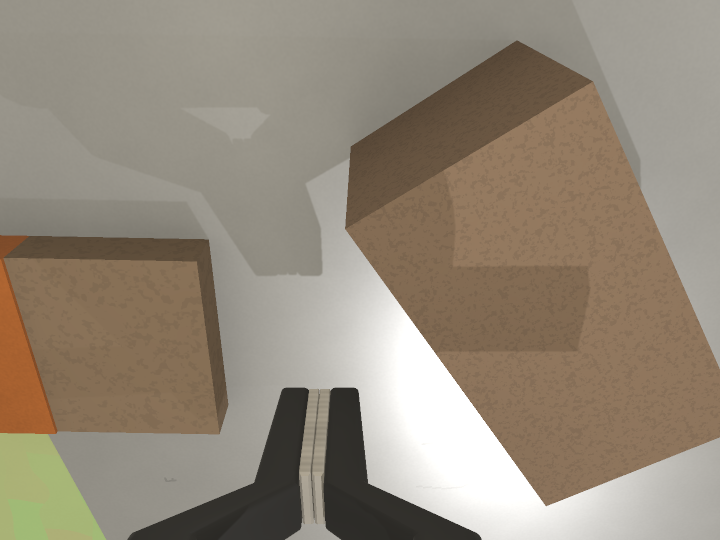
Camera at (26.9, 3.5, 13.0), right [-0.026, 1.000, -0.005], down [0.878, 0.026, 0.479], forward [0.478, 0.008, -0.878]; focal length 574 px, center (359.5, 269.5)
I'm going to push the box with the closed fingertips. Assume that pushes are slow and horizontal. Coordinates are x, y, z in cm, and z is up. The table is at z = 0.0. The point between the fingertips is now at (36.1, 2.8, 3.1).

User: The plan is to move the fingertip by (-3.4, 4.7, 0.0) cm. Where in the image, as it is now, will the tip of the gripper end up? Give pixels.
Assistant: (553, 288)

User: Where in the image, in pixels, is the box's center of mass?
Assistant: (531, 275)

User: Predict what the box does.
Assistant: It slides along with almost no turn.

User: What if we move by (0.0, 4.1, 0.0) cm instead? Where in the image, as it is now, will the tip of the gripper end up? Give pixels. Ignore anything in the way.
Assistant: (501, 416)
